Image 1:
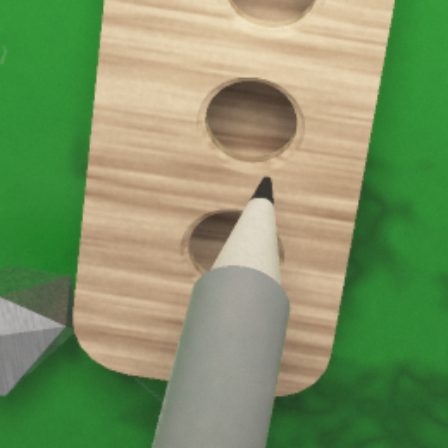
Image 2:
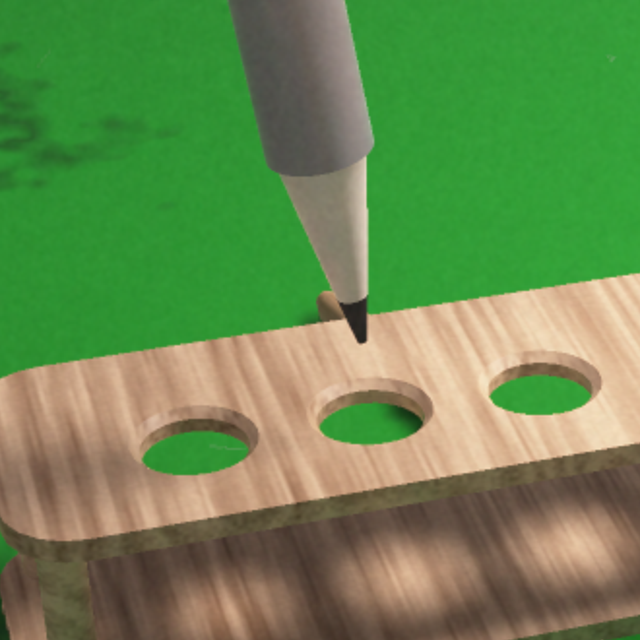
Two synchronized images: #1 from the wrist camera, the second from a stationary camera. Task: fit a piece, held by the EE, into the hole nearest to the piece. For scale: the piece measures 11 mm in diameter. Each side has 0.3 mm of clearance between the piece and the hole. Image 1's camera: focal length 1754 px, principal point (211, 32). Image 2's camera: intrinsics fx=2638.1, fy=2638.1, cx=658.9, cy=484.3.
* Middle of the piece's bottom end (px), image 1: (267, 179)
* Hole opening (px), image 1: (250, 125)
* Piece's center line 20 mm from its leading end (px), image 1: (243, 290)
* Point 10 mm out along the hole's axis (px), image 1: (243, 165)
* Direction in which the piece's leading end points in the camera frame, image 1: [0.16, -0.54, 0.83]
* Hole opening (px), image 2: (370, 410)
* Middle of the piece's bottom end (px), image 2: (362, 341)
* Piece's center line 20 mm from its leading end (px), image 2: (324, 171)
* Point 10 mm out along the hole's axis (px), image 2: (366, 330)
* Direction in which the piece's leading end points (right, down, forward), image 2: [0.13, 0.82, 0.56]
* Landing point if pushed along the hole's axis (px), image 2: (366, 426)
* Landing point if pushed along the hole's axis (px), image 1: (273, 137)
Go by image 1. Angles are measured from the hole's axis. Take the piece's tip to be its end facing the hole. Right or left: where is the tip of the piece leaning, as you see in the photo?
right
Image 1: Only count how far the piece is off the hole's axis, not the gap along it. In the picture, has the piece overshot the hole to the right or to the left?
It has overshot to the right.
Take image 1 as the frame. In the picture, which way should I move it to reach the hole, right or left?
left
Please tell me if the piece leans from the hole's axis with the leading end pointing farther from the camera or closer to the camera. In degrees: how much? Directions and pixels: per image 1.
8 degrees closer
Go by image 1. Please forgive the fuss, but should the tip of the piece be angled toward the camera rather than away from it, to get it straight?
No
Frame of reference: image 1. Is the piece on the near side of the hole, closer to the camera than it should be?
No
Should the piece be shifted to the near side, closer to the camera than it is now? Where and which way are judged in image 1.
Yes
